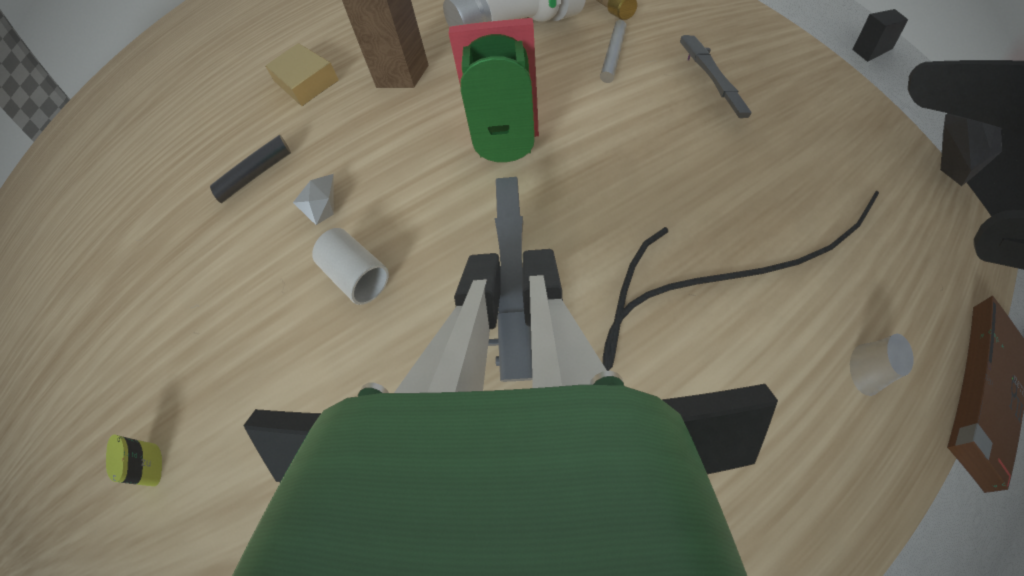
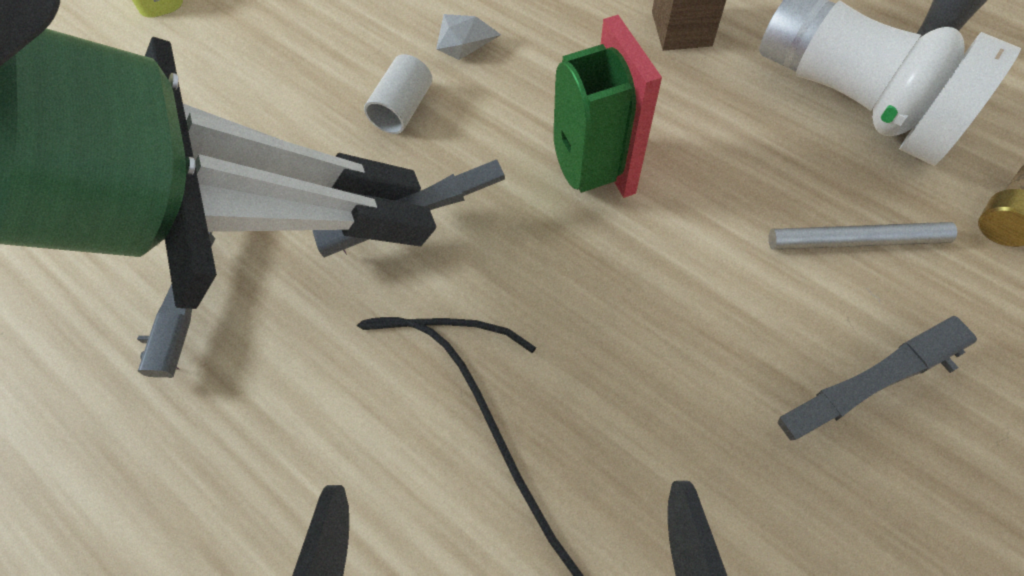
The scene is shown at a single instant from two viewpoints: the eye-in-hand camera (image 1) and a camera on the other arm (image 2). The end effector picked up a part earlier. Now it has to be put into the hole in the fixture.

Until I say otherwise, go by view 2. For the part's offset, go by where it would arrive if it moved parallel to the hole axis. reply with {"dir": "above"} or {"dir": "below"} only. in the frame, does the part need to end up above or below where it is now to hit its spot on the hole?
{"dir": "above"}
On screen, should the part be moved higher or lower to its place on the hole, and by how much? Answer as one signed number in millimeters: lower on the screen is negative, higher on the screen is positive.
+2.5 mm
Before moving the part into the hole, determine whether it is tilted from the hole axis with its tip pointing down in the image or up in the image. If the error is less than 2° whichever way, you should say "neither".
Up
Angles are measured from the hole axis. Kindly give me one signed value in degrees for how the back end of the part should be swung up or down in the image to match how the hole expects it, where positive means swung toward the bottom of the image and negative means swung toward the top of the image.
-4°
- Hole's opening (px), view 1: (499, 130)
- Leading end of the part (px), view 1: (506, 180)
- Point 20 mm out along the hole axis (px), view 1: (500, 163)
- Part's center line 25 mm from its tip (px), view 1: (510, 237)
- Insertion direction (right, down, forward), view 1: [-0.04, -0.91, 0.42]
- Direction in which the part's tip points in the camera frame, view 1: [-0.05, -0.94, 0.32]
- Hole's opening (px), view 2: (566, 141)
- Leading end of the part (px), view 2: (501, 169)
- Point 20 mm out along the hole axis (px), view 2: (519, 157)
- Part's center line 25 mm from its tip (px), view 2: (442, 193)
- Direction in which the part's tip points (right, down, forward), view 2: [0.92, -0.38, 0.06]
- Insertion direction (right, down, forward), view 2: [0.93, -0.33, 0.15]
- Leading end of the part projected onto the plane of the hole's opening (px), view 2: (568, 148)
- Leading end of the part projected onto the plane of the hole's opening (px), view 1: (504, 131)
